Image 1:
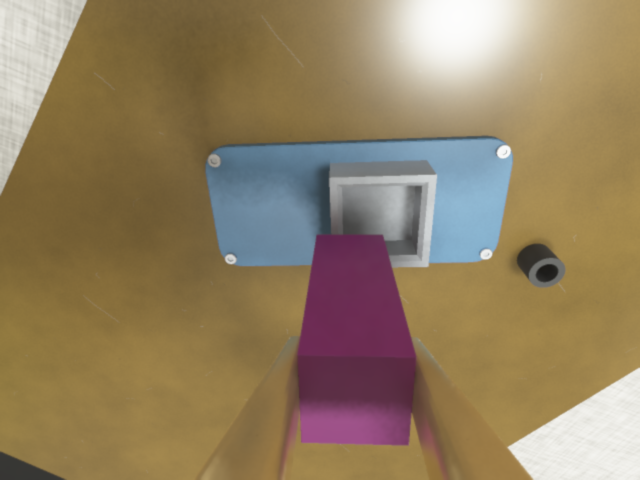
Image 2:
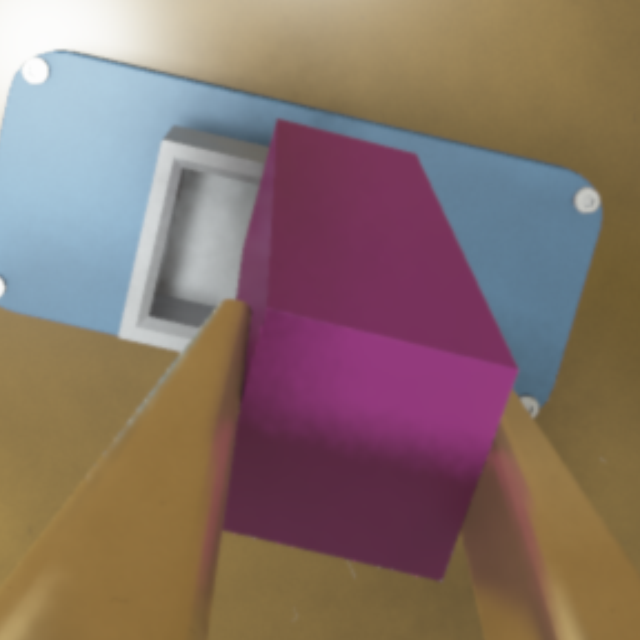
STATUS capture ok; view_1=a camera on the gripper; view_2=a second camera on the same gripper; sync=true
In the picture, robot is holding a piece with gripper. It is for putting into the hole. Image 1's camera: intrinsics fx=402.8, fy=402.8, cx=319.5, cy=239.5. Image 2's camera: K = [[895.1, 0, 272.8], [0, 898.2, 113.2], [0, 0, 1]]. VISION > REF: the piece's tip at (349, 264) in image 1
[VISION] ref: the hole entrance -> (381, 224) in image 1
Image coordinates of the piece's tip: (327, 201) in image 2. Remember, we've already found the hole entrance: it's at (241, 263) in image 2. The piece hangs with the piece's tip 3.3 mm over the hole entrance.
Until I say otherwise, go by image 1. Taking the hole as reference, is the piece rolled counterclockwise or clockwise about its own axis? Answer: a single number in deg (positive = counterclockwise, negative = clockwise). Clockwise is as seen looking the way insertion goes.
-1
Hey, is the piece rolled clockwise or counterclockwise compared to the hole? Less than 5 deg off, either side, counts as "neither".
neither
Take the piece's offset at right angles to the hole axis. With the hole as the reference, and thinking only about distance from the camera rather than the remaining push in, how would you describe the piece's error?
Further from the camera than the target
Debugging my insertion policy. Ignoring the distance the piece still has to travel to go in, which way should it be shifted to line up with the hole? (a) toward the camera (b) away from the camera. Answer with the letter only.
a
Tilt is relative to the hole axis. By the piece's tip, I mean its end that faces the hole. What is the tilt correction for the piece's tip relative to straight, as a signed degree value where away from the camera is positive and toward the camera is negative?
-6°
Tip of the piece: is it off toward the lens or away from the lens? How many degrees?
Away from the lens, 6°
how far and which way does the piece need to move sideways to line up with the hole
16 mm right
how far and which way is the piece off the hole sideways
16 mm left
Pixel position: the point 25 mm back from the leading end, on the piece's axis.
(350, 292)
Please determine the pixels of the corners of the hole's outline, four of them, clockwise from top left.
(342, 189), (423, 187), (417, 257), (343, 258)
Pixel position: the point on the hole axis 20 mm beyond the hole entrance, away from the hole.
(386, 247)
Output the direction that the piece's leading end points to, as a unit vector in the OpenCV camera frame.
[0.05, -0.37, 0.93]
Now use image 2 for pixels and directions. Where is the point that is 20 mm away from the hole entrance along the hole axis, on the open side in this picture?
(237, 297)
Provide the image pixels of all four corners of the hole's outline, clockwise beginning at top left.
(181, 169), (337, 205), (299, 355), (147, 320)
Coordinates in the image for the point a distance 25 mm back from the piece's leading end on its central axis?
(333, 251)
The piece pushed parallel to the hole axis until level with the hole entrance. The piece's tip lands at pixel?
(327, 197)
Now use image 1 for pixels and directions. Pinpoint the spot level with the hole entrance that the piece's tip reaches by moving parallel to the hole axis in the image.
(349, 260)
